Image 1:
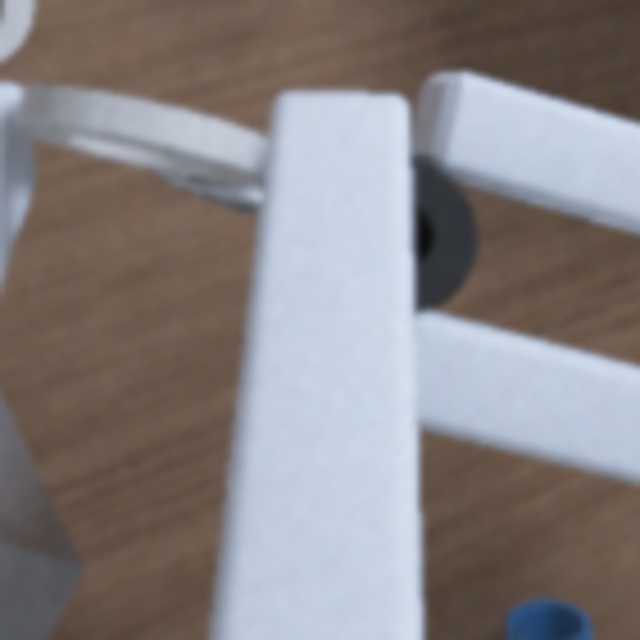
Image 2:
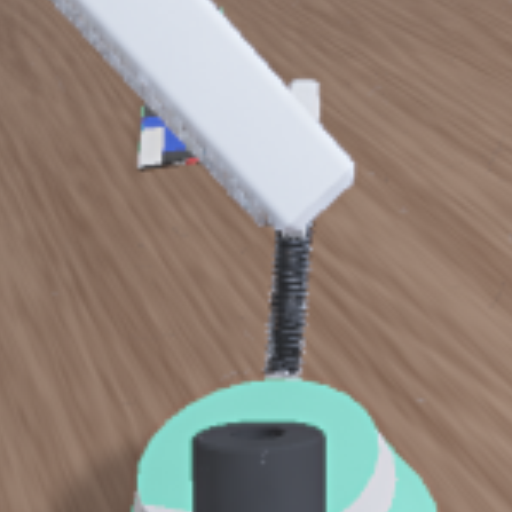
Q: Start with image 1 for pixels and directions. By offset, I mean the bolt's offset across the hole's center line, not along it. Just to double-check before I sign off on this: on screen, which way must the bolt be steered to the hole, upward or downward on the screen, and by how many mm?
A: Downward, 4.4 mm

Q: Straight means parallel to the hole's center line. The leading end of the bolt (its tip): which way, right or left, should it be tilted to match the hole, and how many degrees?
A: Left, 13.7°

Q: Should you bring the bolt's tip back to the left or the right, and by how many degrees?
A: The left, 13.7°

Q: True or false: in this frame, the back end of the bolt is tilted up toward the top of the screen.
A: True

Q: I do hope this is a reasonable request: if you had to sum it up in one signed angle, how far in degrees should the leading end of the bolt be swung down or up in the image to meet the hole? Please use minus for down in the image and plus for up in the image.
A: +7.4°

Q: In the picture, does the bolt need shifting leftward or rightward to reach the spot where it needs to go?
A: It needs shifting rightward.

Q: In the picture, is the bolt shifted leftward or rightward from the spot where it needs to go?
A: It's shifted leftward.
